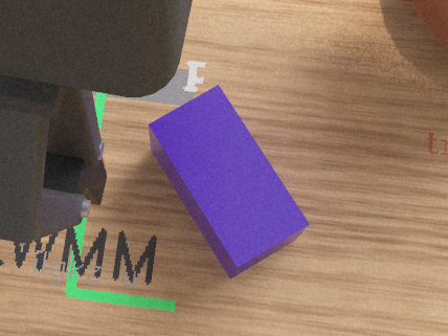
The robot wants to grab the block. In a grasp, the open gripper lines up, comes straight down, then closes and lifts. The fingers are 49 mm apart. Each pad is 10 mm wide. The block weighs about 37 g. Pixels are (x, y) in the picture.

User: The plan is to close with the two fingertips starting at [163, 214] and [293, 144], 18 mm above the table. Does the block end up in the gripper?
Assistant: Yes.
